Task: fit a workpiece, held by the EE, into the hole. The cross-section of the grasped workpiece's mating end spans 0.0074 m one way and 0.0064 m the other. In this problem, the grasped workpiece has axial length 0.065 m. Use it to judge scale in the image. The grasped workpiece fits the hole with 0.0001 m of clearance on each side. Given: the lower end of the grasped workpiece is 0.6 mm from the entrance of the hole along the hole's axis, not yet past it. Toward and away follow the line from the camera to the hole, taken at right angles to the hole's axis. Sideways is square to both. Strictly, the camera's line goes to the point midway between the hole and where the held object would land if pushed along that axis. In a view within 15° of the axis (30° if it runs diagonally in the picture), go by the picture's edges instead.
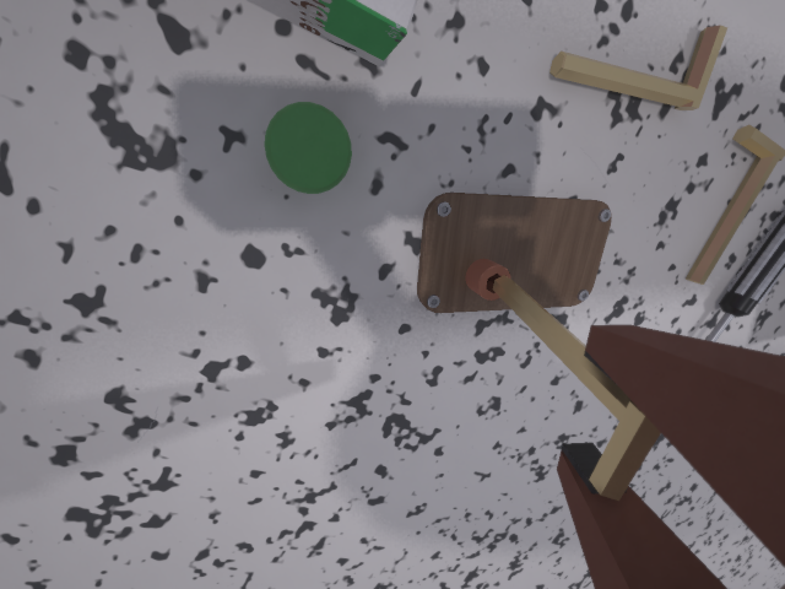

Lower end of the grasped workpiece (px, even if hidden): (501, 283)
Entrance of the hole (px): (495, 283)
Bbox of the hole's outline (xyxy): [486, 273, 504, 293]
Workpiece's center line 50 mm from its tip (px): (604, 382)
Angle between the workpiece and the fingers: 12°
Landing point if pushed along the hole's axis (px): (500, 283)
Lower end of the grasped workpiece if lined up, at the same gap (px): (496, 284)
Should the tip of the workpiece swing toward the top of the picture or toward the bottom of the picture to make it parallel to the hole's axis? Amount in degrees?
Down, 9°
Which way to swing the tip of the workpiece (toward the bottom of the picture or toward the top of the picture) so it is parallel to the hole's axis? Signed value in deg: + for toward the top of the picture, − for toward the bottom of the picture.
-9
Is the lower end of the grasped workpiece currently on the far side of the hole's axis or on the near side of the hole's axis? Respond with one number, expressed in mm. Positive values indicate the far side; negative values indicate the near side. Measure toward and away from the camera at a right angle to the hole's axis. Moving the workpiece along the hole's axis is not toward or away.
1.9
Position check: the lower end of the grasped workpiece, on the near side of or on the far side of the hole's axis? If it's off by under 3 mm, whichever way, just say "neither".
neither
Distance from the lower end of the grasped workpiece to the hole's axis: 2.1 mm
